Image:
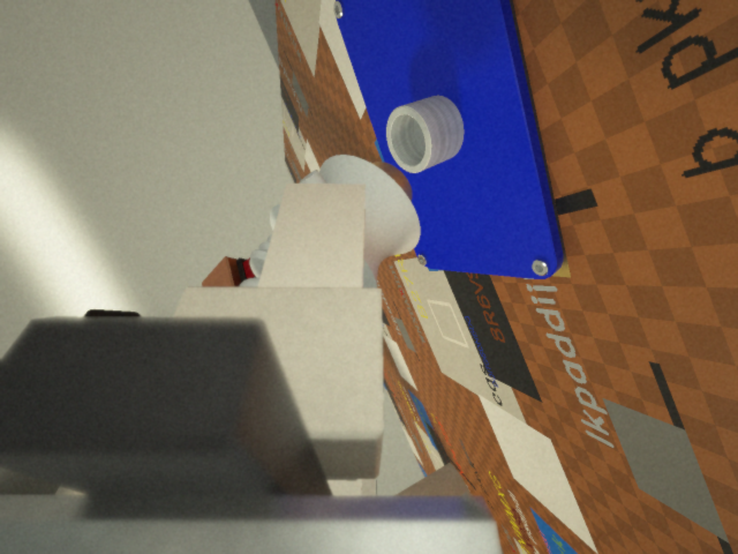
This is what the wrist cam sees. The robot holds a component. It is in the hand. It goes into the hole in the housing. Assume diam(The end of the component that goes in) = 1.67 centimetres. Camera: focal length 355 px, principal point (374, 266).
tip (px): (389, 185)
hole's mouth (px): (406, 141)
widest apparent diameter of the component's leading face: 54 px
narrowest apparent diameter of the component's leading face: 34 px
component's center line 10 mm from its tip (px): (369, 206)
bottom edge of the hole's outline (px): (415, 165)
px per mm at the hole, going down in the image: 3.0
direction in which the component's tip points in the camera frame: [0.56, -0.69, 0.46]
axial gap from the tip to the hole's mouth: 21.6 mm
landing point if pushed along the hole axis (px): (440, 163)

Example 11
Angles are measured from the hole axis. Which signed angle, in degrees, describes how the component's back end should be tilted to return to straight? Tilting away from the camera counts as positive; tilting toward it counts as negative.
+7°

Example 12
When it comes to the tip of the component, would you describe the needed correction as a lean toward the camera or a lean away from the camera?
Toward

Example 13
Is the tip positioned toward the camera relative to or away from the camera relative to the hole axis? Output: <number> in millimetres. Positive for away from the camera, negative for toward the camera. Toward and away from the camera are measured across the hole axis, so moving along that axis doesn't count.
-11.8

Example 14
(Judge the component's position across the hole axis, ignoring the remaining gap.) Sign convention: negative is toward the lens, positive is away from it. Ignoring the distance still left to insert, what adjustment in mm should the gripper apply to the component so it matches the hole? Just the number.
11.8

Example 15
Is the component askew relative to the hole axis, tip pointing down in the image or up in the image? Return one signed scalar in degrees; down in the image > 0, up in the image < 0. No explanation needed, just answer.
-18

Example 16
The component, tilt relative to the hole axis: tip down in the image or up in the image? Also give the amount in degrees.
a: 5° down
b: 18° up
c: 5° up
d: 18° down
b
